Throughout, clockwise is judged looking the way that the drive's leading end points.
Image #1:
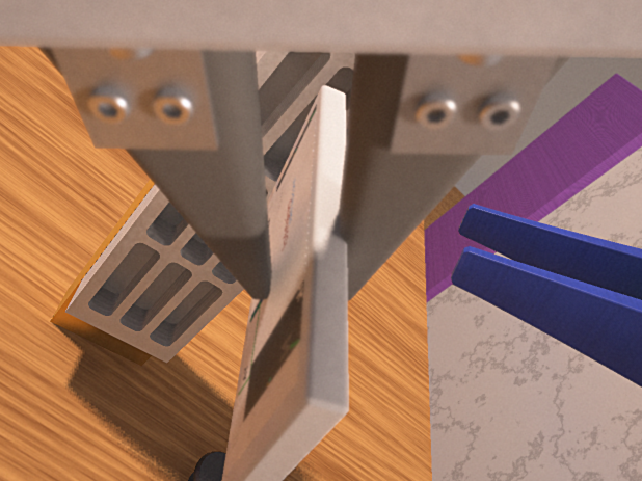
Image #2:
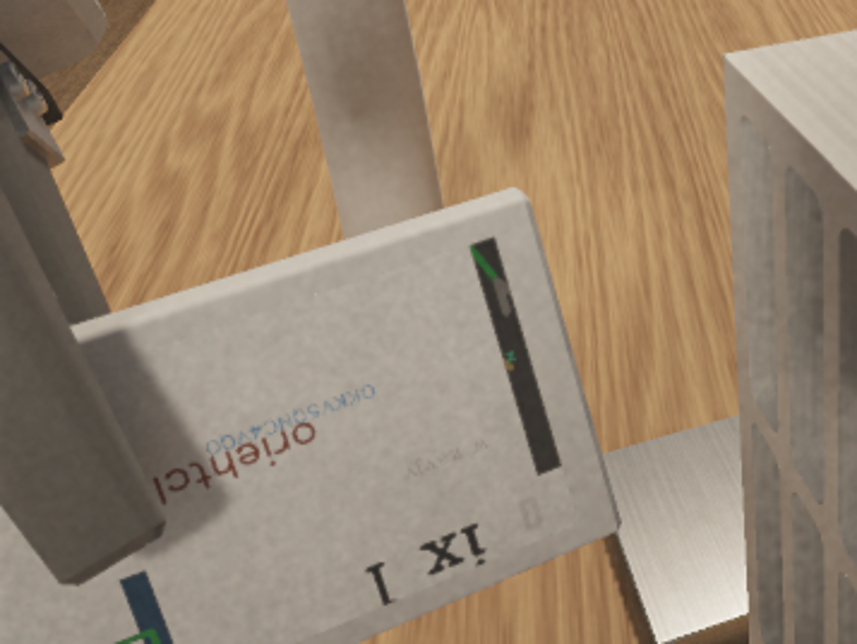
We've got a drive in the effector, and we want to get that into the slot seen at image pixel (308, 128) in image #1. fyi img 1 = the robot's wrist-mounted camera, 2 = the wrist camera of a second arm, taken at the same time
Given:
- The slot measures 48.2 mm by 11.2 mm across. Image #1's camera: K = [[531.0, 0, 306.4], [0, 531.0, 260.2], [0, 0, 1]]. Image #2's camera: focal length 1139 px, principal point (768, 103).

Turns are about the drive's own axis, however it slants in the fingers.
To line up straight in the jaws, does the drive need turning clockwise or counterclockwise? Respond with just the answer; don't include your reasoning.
Counterclockwise

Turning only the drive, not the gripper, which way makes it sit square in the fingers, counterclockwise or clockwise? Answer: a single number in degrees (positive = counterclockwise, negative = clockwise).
+22
